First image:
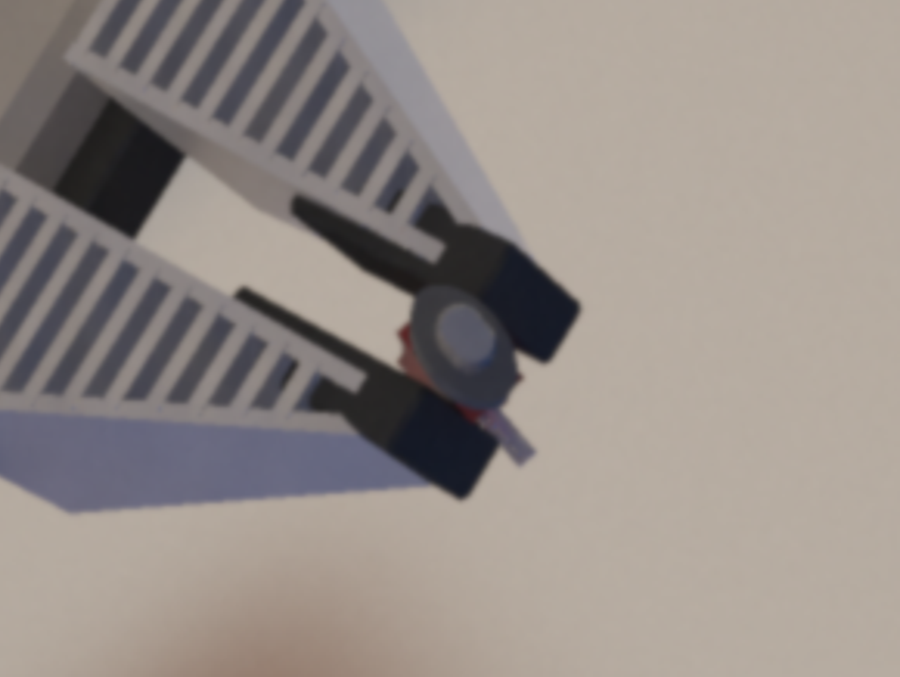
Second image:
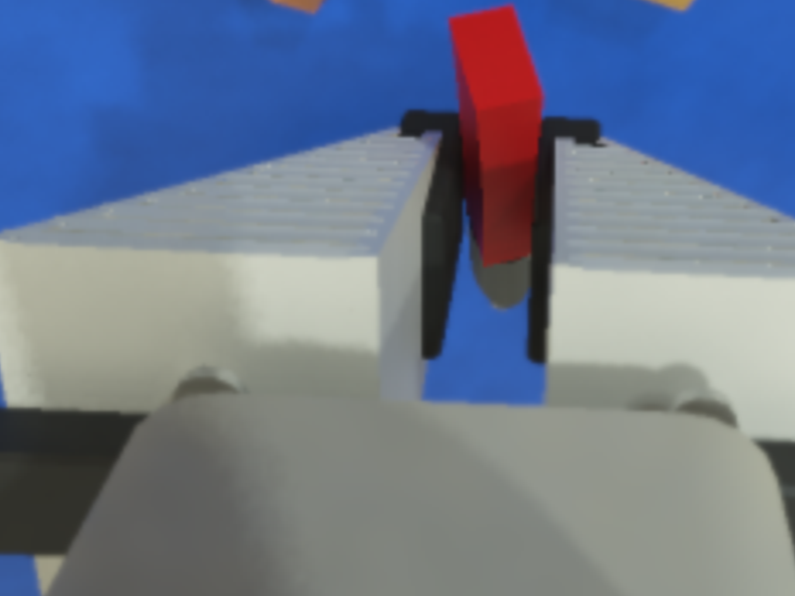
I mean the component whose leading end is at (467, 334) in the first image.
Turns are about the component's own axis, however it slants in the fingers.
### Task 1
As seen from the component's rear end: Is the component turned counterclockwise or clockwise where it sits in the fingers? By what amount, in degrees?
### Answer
18 degrees counterclockwise
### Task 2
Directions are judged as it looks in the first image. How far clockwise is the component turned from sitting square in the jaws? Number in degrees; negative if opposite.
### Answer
+18
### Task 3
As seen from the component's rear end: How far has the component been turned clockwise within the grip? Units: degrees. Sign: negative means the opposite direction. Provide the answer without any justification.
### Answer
-18
